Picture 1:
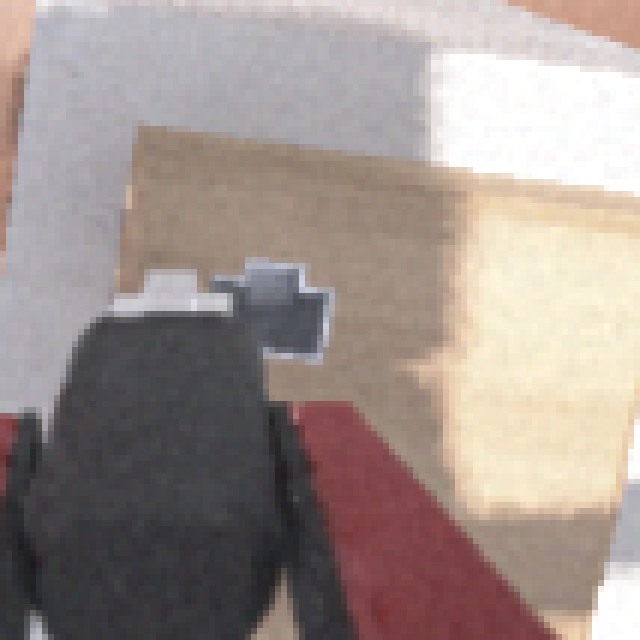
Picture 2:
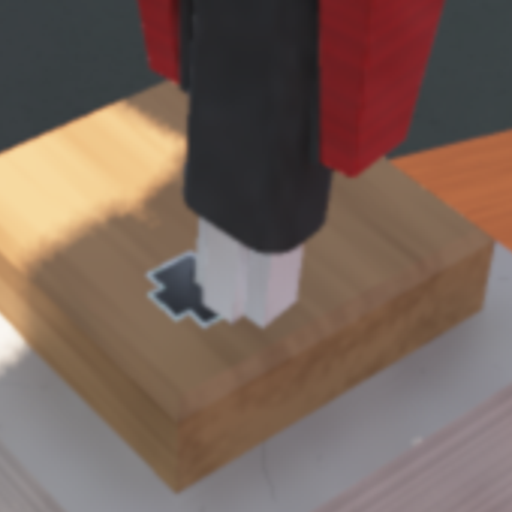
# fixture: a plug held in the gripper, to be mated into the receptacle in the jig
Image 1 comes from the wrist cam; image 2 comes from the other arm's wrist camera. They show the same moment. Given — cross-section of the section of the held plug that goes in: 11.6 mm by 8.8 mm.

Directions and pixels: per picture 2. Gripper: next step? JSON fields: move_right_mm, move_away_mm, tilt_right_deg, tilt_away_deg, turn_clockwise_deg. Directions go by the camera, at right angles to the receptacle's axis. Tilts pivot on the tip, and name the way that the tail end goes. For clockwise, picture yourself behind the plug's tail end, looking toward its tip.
{"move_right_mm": -6.3, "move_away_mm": 8.1, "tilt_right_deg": -2, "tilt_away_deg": 3, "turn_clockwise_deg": 10}
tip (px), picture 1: [174, 324]
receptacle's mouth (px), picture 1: [267, 318]
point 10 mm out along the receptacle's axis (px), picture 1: [277, 351]
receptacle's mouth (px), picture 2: [197, 288]
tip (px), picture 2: [245, 292]
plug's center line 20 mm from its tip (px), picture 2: [257, 178]
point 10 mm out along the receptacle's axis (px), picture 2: [198, 233]
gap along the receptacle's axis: 7.2 mm
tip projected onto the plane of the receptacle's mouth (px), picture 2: [243, 331]
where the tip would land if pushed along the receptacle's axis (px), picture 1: [172, 302]
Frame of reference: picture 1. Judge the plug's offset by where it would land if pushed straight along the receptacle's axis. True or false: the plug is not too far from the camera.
True
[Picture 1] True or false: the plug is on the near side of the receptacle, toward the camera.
True
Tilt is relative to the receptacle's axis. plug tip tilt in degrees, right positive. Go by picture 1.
3.2
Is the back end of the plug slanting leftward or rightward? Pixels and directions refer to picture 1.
It slants leftward.
